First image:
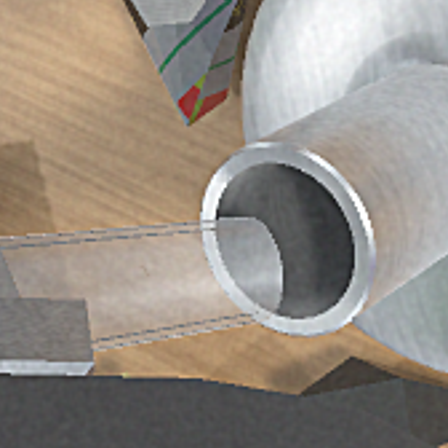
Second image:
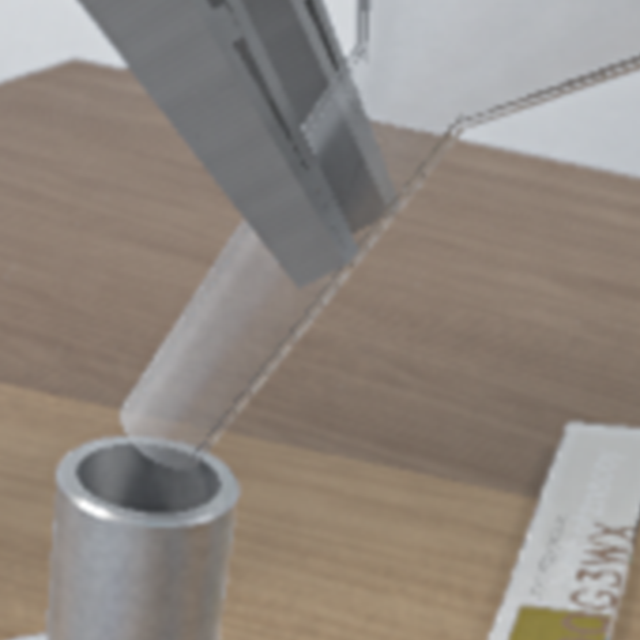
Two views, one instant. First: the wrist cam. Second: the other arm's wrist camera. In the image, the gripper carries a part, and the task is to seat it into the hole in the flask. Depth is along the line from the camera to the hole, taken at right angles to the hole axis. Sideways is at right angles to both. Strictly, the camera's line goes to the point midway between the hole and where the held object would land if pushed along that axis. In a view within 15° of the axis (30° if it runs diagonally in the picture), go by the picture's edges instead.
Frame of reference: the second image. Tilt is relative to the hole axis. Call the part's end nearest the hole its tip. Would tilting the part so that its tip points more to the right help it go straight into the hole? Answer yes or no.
yes
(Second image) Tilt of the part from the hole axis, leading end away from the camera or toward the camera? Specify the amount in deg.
Away, 12°
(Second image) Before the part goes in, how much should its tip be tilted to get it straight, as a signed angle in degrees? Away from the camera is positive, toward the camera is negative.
-12°
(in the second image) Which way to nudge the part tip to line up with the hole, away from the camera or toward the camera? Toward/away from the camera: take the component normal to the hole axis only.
Toward
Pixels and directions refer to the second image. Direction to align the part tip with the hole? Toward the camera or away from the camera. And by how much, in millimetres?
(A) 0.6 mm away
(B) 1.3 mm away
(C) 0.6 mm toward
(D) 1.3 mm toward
D
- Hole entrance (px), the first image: (283, 241)
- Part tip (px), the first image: (253, 269)
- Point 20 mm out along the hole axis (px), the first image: (171, 306)
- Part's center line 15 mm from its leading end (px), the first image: (118, 286)
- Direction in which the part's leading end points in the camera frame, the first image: [0.89, -0.03, 0.45]
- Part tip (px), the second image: (162, 434)
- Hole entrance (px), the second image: (149, 477)
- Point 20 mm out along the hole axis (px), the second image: (166, 305)
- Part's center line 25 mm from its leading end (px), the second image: (283, 264)
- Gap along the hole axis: 4.7 mm
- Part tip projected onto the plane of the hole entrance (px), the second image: (158, 472)
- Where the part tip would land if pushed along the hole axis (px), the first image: (278, 254)
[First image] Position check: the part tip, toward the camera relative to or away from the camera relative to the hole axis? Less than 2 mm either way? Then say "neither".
neither
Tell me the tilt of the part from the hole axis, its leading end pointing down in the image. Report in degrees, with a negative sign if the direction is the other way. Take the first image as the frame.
19
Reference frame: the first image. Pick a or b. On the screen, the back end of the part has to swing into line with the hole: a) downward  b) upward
a
